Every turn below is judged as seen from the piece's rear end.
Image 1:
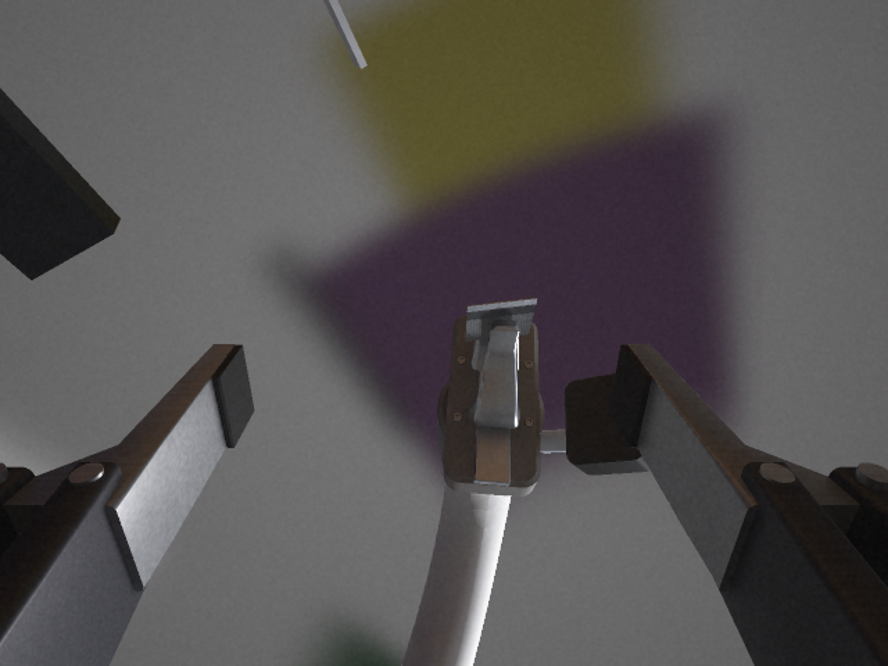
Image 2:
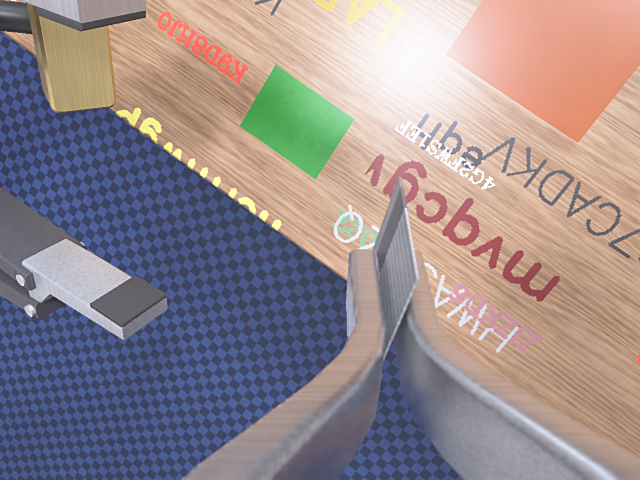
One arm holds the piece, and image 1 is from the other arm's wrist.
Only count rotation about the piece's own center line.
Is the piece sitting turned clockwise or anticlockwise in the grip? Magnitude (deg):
12 deg clockwise
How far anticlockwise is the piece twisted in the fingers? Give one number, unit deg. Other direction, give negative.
-12
